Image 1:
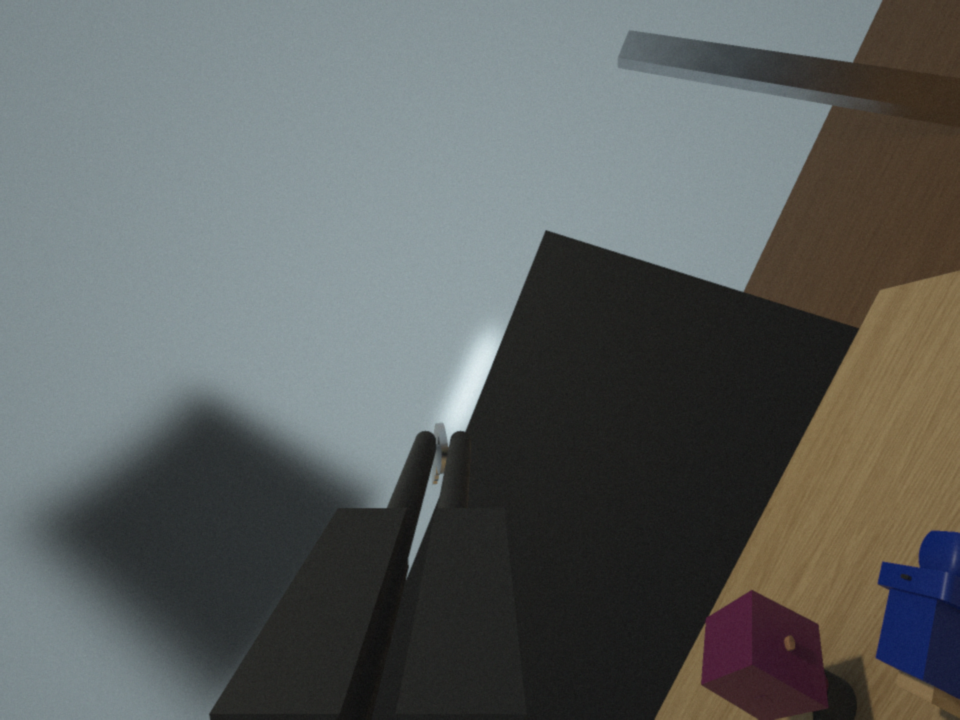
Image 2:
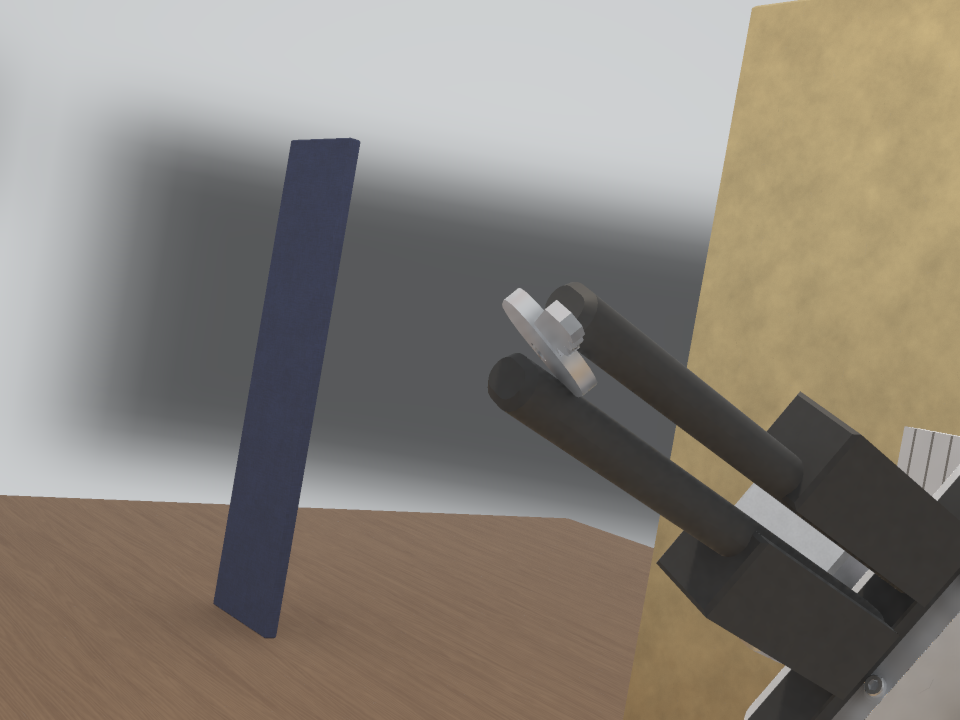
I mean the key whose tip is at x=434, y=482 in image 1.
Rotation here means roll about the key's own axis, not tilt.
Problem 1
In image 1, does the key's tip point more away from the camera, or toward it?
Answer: away
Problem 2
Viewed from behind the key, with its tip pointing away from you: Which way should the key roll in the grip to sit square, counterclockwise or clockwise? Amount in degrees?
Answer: clockwise, 12°
